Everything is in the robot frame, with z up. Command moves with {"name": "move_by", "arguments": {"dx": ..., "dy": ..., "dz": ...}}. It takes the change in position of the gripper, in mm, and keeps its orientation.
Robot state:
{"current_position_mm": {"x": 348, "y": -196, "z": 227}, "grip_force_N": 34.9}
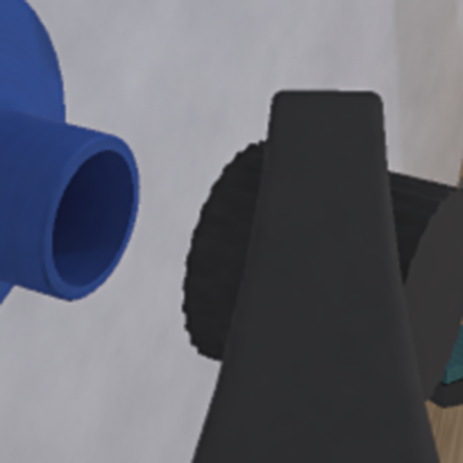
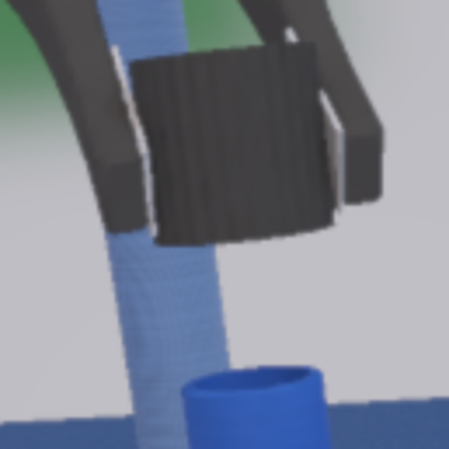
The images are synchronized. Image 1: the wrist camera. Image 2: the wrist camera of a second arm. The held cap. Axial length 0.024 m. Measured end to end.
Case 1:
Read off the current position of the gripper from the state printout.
{"x": 348, "y": -196, "z": 227}
